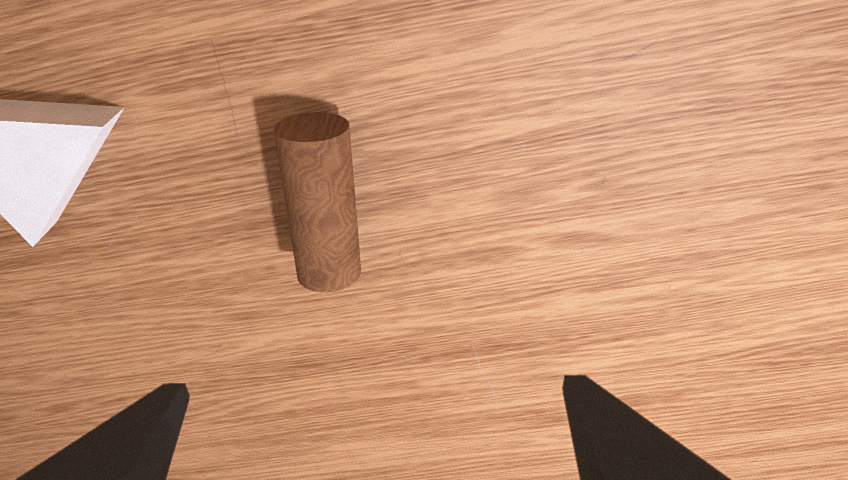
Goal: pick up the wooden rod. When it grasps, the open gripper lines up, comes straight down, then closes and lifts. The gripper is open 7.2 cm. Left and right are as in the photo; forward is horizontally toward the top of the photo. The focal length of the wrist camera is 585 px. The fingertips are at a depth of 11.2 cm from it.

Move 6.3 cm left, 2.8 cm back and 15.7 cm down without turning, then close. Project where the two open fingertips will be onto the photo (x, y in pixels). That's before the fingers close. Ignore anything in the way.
(173, 157) and (337, 153)

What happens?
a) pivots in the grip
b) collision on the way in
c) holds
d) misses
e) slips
b
